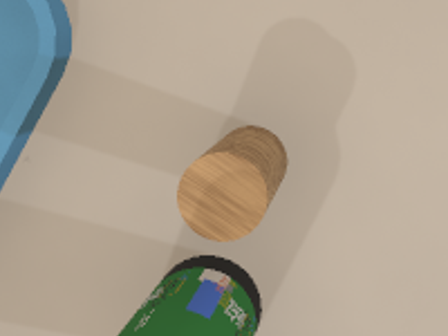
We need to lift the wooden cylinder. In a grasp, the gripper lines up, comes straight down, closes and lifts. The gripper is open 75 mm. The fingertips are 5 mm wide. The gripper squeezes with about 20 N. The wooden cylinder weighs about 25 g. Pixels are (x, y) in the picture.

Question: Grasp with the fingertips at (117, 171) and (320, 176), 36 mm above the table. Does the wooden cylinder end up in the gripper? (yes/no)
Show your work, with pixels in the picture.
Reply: Way in: clear.
The fingers overlap it by 21 mm from their tips.
Width at the pads: 29 mm
Once gripped, the pads press on it about 5° from head-on.
Weight: about 25 g
Center of mass: (238, 177), 3 mm horizontally from the middle of where it's gripped
The pads can hold that.
Answer: yes
